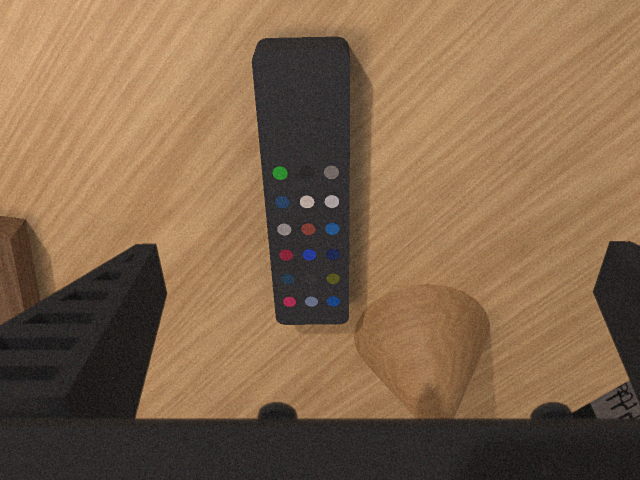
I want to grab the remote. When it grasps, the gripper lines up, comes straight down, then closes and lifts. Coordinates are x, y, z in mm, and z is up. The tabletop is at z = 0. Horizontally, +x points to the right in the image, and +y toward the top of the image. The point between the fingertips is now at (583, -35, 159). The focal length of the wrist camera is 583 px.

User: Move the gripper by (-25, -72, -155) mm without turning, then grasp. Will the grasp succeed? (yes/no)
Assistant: yes
